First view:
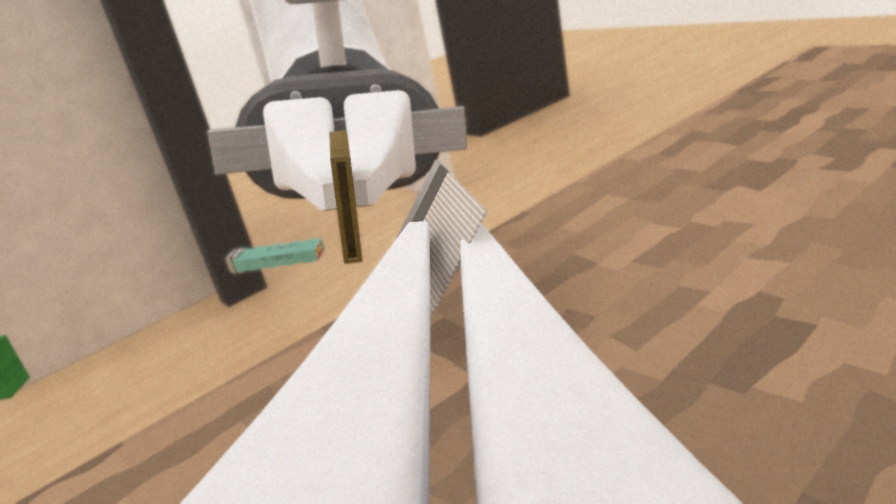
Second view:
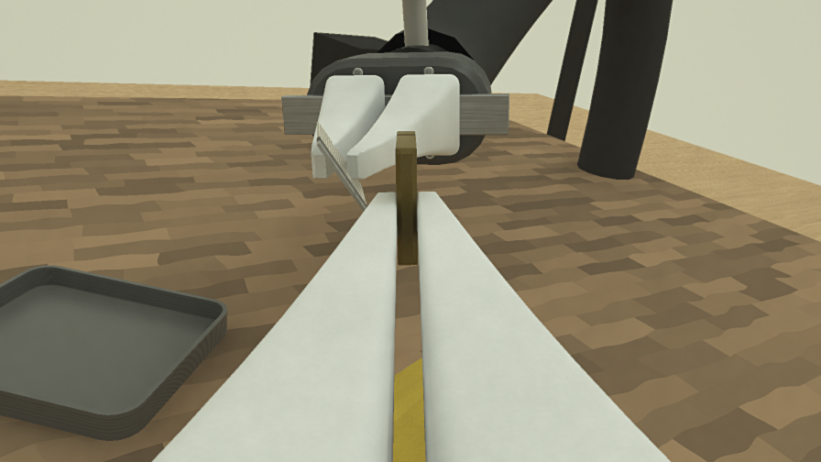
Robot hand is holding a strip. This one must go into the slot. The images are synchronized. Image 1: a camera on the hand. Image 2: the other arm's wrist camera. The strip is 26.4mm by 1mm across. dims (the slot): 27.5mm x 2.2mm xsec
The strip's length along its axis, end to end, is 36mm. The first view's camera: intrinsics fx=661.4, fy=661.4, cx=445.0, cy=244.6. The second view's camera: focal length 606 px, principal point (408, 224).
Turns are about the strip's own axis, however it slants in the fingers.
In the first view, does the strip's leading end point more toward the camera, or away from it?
away
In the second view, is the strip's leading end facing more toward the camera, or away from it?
toward
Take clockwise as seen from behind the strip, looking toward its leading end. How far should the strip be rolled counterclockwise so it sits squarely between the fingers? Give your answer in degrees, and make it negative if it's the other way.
30.0
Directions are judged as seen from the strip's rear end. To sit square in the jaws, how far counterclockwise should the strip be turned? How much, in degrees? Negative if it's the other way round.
30.0
